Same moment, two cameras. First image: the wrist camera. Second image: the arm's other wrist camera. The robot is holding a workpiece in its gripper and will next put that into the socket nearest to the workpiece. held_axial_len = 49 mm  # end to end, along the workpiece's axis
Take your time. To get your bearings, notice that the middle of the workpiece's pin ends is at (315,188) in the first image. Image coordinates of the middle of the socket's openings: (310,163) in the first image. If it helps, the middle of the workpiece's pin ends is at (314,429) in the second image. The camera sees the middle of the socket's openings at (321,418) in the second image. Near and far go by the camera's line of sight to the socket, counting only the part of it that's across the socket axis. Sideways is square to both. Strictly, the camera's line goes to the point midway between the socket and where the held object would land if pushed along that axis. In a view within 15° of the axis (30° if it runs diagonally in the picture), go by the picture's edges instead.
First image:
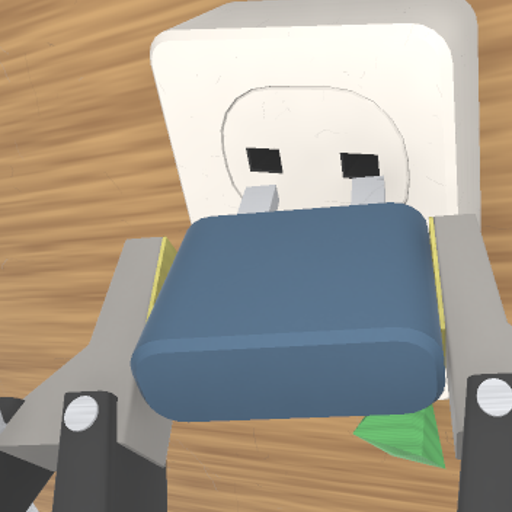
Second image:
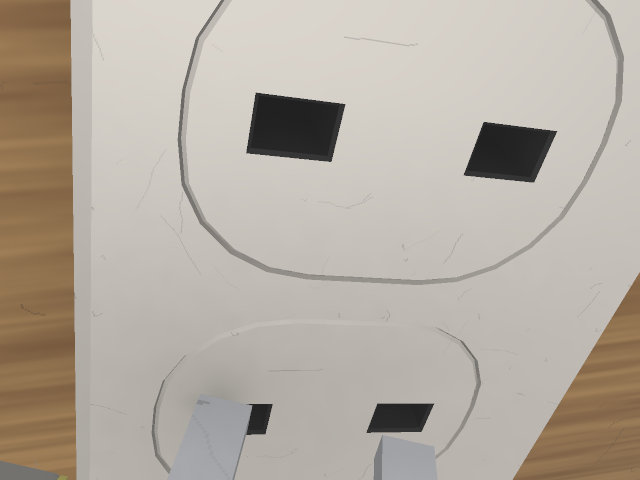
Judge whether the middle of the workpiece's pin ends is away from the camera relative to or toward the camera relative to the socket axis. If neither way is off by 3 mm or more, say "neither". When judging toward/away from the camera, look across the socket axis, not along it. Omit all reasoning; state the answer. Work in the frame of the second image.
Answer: Toward
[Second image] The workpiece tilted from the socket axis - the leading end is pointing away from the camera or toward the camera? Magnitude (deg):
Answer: Away, 10°
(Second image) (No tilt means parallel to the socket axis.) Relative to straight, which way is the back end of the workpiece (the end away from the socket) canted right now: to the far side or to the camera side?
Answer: Camera side
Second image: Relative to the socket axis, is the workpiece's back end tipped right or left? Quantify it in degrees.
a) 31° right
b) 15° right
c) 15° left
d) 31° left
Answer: c
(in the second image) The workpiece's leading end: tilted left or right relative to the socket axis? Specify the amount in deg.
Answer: Right, 15°
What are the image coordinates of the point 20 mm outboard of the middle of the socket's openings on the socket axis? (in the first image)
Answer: (268,211)
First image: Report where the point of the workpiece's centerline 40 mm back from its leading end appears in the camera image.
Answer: (292,333)
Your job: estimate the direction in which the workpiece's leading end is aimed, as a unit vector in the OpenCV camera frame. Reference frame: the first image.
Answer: [0.06, -0.50, 0.86]
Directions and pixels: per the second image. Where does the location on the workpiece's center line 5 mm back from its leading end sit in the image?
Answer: (310,461)
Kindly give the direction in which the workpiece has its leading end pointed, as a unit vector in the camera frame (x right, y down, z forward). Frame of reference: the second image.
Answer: [0.10, -0.46, 0.88]
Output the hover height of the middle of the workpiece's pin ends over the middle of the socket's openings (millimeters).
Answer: 4 mm
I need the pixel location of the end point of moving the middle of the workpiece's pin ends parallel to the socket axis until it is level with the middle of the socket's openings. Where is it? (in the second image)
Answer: (308,401)
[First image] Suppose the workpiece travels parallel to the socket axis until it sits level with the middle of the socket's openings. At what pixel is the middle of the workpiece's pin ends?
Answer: (323,178)
